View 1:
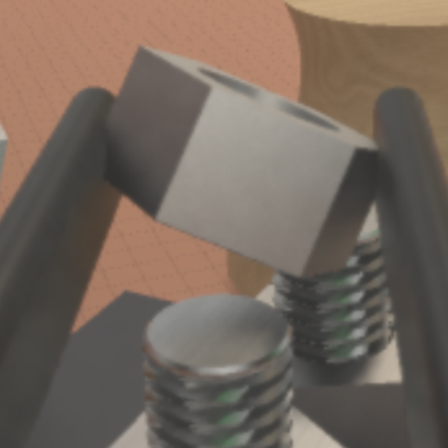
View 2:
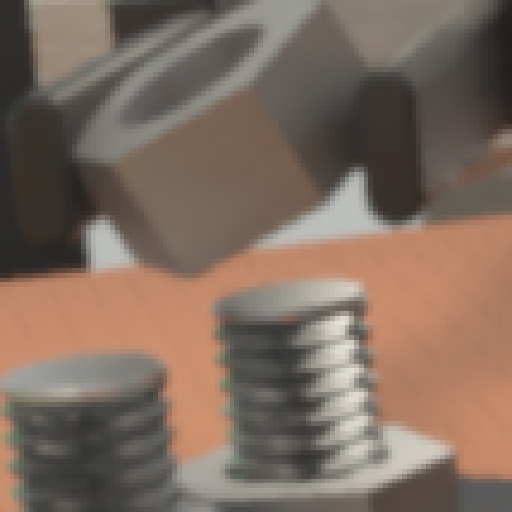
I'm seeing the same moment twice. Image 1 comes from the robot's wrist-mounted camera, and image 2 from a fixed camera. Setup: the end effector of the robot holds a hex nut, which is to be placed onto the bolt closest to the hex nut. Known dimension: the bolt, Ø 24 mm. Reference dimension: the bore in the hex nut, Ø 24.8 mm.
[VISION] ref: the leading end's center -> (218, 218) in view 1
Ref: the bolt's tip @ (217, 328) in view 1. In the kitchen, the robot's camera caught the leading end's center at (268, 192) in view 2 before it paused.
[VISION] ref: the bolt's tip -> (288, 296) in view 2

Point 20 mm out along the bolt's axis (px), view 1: (215, 210)
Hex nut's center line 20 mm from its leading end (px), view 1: (268, 101)
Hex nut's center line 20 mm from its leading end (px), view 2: (191, 78)
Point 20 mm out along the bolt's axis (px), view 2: (273, 160)
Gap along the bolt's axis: 16 mm
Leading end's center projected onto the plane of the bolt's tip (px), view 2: (280, 303)
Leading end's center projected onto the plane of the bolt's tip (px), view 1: (219, 311)
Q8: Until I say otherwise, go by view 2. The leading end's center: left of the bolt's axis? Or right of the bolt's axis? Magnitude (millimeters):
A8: Left, 1 mm
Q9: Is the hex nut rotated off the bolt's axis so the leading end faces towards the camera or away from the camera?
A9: Away
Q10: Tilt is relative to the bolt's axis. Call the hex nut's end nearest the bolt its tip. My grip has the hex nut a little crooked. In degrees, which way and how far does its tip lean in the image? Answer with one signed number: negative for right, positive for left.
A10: -26°
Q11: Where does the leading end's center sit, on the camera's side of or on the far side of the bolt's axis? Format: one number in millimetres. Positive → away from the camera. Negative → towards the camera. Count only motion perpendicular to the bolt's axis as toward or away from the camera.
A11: -5
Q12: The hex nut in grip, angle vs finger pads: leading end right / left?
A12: Right
